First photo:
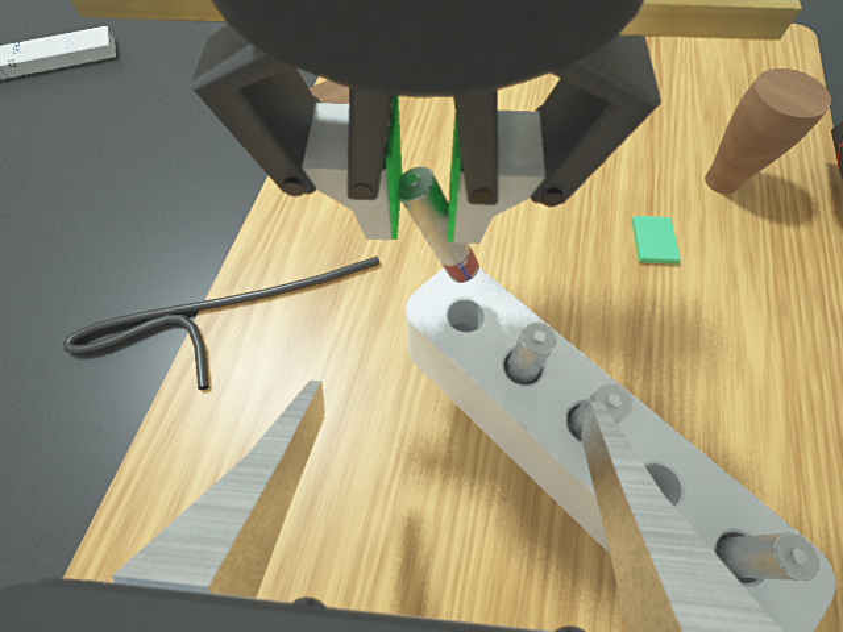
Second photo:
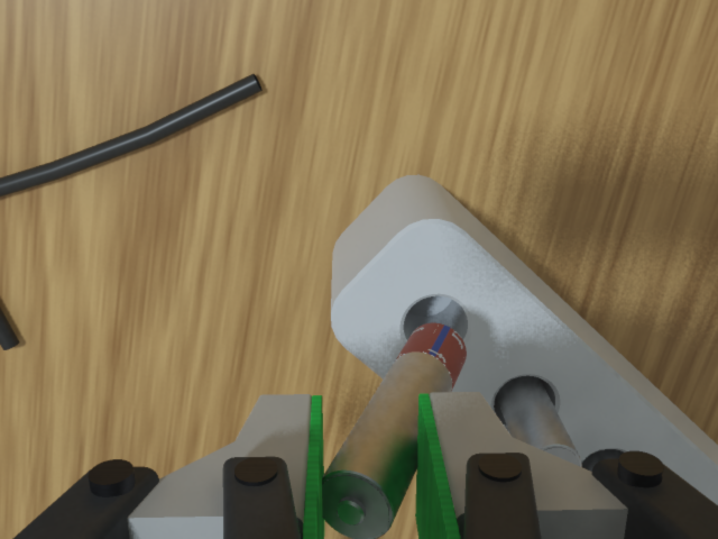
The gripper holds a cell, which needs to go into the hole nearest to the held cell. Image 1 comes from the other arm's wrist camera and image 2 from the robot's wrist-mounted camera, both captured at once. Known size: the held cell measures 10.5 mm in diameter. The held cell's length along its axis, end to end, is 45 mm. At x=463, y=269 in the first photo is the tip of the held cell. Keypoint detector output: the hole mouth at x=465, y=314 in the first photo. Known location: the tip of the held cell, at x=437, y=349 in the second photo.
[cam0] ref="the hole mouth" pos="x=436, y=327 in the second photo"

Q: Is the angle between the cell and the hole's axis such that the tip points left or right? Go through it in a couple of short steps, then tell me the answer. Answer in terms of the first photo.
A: Tip at x=463, y=269
30 mm back along its center line: x=432, y=215
If it were straight, that would be at x=472, y=209
The difference has a component of 38.4 px left
At about 3.71 px/mm, that's 38.4 / 3.71 = 10.4 mm
Its rear end leans asin(10.4 / 30) = 20° that way, so its tip points right
Final answer: Right
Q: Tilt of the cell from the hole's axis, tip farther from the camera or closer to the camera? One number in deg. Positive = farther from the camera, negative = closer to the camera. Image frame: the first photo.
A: 5
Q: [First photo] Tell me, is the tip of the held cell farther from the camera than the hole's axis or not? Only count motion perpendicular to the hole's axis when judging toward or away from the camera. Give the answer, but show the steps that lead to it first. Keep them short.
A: The first photo: tip at x=463, y=269, hole at x=465, y=314
The second photo: tip at x=437, y=349, hole at x=436, y=327
Let g be the gap along the axis, d the offset away from the first photo's camera, and s the offset to the right in the first photo
s ≈ -3.2 mm
In the first photo it looks 14.2 mm out along the axis: 0.46 g + 0.89 d + 0.02 s = 14.2
In the second photo it looks 3.7 mm out along the axis: 0.43 g - 0.82 d + 0.37 s = 3.7
Solving: g = 21.1 mm, d = 5.1 mm
Final answer: Yes
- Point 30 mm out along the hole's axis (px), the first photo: x=474, y=269
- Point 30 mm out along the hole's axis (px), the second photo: x=457, y=402
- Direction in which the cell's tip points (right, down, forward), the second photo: [0.33, -0.36, 0.87]
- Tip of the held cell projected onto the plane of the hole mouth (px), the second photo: x=424, y=302
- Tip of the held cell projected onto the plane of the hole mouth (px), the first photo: x=459, y=300
